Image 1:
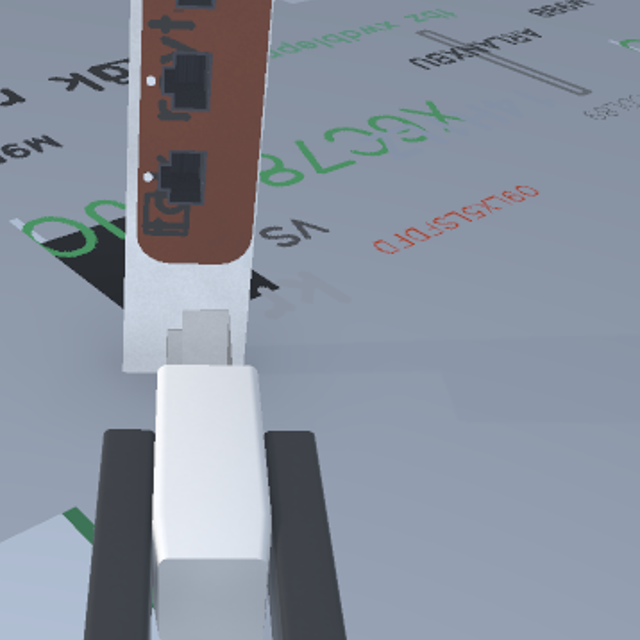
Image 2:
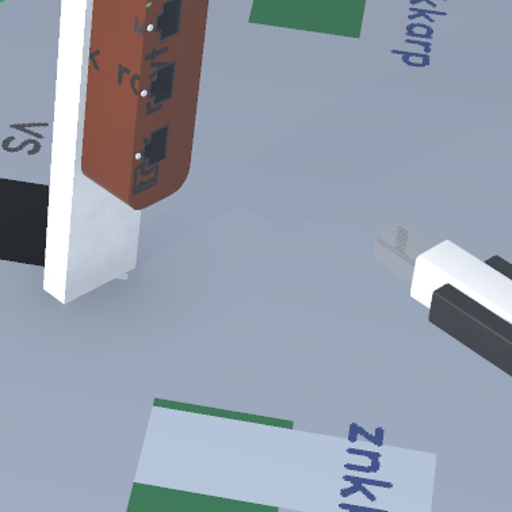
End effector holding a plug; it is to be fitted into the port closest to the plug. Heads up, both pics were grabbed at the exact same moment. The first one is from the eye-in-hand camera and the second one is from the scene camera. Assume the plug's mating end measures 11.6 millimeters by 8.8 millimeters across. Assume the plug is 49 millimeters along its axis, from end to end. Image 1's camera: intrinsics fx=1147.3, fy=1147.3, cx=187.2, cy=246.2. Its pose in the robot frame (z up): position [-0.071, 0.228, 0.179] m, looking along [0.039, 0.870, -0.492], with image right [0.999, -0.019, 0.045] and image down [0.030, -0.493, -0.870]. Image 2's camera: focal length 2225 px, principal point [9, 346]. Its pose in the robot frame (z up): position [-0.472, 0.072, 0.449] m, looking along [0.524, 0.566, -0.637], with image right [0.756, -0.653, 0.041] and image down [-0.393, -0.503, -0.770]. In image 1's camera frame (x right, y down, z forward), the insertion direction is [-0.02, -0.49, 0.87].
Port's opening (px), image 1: [191, 81]
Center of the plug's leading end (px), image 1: [204, 343]
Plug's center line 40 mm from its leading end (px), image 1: [210, 540]
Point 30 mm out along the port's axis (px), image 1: [195, 140]
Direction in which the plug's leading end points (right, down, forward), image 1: [0.00, -0.49, 0.87]
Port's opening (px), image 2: [164, 83]
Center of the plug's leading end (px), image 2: [387, 240]
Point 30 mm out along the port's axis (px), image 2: [236, 128]
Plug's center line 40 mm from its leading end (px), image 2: [498, 313]
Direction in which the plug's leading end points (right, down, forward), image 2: [-0.64, -0.51, 0.57]
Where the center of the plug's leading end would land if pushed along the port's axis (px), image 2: [163, 98]
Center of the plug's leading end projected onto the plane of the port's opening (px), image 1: [191, 105]
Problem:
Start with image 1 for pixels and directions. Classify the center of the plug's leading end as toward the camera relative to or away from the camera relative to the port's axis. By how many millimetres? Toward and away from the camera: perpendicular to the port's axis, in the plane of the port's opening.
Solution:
Away, 5.3 mm
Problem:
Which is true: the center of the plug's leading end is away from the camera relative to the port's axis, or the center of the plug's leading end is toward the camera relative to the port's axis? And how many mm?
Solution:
Away, 5.3 mm
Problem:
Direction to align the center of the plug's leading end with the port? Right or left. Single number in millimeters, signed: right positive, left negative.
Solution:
0.3
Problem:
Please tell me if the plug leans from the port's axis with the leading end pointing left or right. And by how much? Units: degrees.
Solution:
Right, 1°
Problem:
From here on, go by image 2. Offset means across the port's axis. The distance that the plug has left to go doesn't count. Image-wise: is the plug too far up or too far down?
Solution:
Too far down
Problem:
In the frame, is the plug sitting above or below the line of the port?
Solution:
Below
